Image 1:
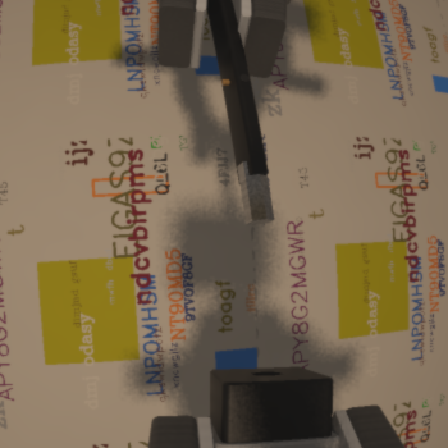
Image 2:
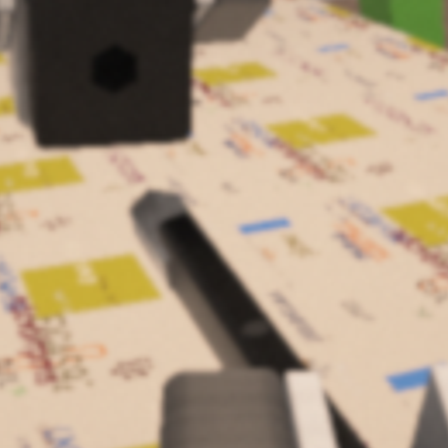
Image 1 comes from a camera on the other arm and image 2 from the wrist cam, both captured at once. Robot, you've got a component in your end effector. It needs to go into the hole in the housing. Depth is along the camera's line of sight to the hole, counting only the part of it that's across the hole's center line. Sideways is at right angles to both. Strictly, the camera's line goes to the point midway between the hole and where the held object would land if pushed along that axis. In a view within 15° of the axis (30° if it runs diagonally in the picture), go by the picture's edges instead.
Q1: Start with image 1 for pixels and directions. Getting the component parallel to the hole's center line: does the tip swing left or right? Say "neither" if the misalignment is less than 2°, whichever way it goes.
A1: left

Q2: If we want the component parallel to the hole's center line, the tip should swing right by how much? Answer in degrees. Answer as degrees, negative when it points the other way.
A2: -6

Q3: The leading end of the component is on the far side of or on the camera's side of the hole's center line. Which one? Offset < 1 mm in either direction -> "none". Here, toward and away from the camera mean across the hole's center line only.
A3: far side

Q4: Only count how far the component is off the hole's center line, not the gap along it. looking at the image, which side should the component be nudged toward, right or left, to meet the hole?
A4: right

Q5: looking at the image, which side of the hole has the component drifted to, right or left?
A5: left

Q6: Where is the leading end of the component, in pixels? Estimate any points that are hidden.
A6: (260, 222)

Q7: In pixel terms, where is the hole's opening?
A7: (267, 373)

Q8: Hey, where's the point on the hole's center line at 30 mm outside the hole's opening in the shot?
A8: (264, 212)

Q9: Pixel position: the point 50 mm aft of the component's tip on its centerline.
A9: (221, 15)

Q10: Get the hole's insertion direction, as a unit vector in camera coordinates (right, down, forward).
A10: [0.00, 0.99, -0.11]

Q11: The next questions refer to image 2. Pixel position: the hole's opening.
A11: (114, 69)

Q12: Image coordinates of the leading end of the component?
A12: (155, 212)

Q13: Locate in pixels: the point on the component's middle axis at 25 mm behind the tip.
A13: (243, 340)

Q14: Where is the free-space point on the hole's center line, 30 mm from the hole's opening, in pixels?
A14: (160, 168)

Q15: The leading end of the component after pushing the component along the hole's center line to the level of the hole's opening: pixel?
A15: (112, 109)

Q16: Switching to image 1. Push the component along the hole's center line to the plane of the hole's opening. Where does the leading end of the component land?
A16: (262, 370)
